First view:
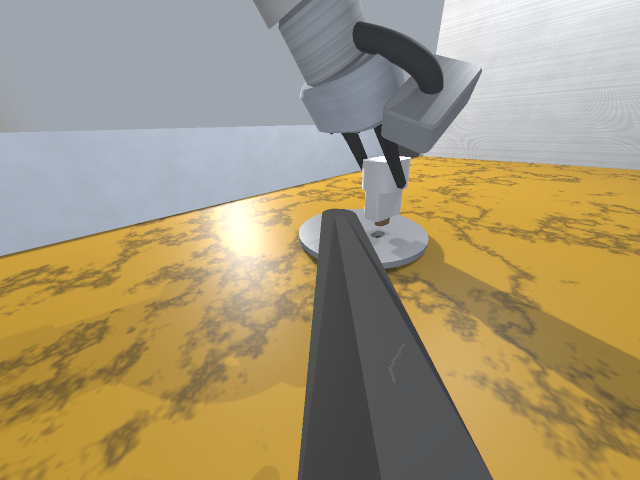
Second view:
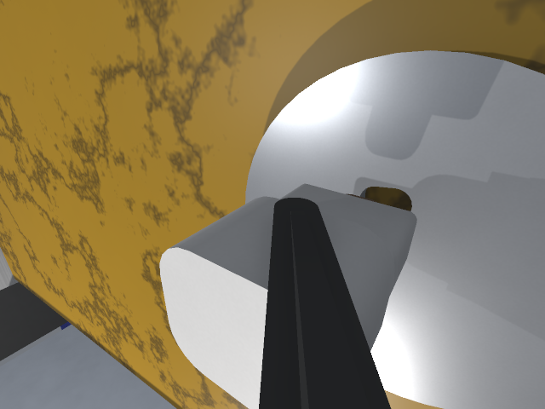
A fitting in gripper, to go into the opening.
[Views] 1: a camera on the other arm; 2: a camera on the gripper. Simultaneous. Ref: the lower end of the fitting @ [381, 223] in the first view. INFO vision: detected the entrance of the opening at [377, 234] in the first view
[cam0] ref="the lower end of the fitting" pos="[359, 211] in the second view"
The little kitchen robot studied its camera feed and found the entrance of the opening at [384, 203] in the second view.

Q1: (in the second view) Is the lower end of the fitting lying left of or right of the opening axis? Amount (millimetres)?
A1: Left, 6.1 mm
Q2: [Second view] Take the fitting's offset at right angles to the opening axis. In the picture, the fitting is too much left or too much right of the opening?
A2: Too much left
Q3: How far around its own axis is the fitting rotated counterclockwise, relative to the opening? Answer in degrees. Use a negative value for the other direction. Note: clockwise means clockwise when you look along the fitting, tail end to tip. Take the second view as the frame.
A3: -9
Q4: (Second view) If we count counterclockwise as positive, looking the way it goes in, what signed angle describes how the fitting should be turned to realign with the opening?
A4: 9°
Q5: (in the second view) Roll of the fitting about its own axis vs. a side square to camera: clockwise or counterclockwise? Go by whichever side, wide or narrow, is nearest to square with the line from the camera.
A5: Counterclockwise
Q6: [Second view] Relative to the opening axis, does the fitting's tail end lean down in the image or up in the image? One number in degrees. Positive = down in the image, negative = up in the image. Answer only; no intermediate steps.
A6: 1
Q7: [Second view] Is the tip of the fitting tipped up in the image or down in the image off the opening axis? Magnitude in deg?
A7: Up, 1°
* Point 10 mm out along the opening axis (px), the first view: [378, 226]
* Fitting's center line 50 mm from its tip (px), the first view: [384, 181]
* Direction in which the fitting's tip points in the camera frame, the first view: [0.06, 0.89, 0.45]
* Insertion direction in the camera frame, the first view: [0.03, 0.89, 0.46]
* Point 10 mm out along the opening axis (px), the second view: [376, 211]
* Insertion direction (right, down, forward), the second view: [0.57, -0.34, 0.75]
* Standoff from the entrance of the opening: 12.2 mm
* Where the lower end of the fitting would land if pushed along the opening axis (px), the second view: [369, 200]
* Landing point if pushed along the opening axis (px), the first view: [380, 232]
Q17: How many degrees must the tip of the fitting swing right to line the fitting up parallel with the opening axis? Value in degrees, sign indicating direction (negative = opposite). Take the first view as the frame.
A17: -2
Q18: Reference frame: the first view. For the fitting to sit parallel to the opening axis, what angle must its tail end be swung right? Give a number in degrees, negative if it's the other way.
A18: 2
